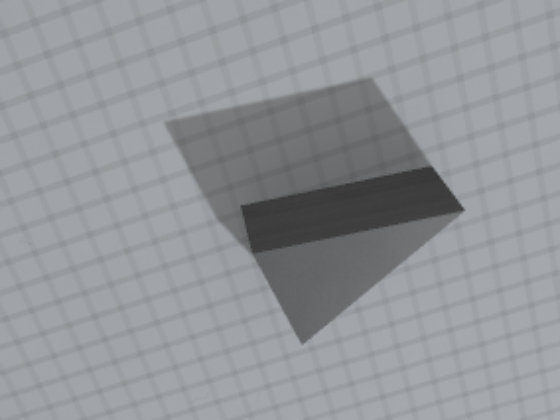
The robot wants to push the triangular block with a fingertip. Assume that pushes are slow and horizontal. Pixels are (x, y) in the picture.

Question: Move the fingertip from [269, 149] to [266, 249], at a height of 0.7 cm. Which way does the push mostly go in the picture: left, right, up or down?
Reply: down

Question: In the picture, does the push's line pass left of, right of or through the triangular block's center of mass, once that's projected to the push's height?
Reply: Left of it

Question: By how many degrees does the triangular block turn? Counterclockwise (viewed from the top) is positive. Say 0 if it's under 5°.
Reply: 44
